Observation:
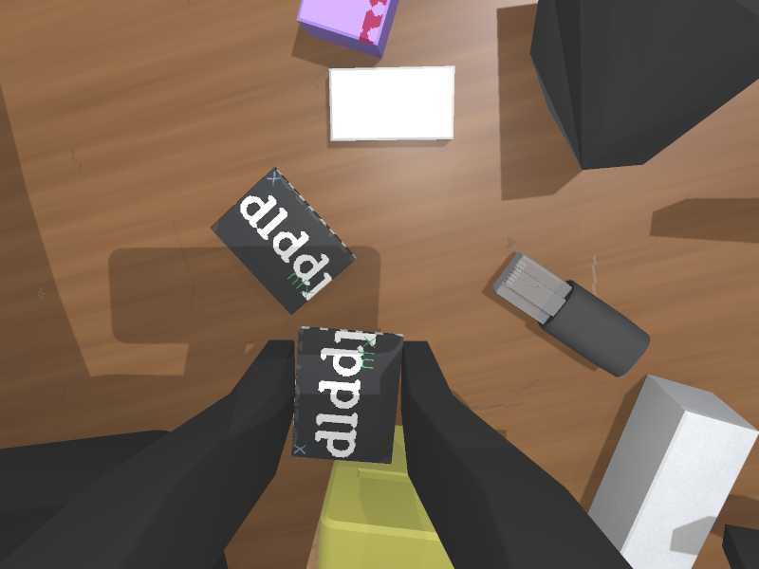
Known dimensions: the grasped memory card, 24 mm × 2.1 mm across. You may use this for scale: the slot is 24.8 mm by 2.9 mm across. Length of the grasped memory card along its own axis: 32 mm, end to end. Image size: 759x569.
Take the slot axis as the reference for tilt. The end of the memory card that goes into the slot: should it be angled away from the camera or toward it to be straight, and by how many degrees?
Away from the camera, 2°
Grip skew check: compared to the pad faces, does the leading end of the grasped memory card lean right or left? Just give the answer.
left
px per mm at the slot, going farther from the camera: 2.4
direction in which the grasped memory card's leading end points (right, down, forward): [-0.08, 0.97, 0.21]
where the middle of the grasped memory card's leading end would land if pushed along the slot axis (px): x=341, y=466
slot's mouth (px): x=411, y=478
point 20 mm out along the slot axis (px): x=419, y=401
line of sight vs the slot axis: 58°
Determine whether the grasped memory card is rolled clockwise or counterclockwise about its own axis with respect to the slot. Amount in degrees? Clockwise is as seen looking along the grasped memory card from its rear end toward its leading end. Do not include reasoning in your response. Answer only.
counterclockwise, 4°
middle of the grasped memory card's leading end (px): x=341, y=458
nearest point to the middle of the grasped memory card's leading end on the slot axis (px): x=411, y=470
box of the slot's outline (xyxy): [358, 469, 463, 487]
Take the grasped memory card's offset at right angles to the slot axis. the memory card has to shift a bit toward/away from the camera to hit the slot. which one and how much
toward, 2 mm
